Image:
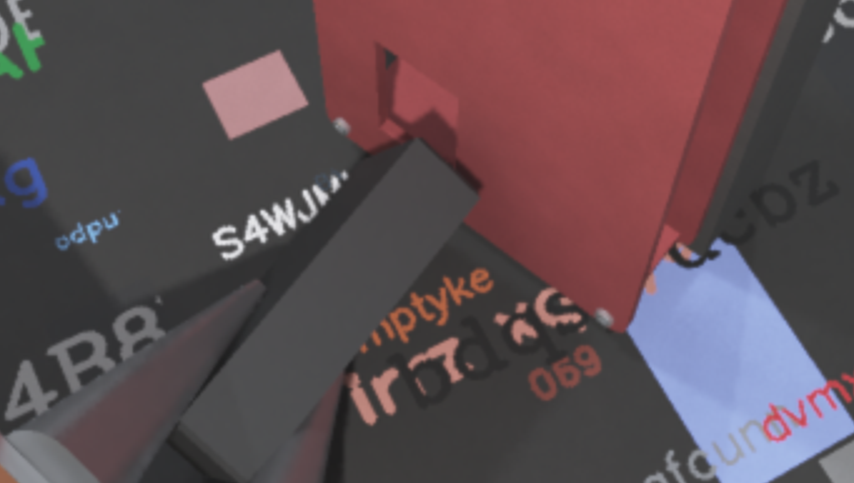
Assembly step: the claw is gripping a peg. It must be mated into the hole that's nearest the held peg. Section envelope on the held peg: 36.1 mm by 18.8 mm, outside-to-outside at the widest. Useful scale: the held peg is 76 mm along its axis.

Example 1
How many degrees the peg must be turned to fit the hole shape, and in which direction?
27.6° counterclockwise

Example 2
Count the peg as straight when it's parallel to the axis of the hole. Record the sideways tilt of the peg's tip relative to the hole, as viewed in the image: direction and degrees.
Left, 2.0°

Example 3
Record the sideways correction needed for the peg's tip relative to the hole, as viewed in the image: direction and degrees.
Right, 2.0°

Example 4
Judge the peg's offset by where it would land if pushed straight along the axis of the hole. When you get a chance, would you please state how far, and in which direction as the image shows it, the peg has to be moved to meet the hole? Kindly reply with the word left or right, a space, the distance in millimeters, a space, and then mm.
left 10 mm

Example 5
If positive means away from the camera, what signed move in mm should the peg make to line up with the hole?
-7 mm

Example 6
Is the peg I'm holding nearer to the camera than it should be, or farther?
It's farther than it should be.

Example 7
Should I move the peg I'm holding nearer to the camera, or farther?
I should move it nearer.
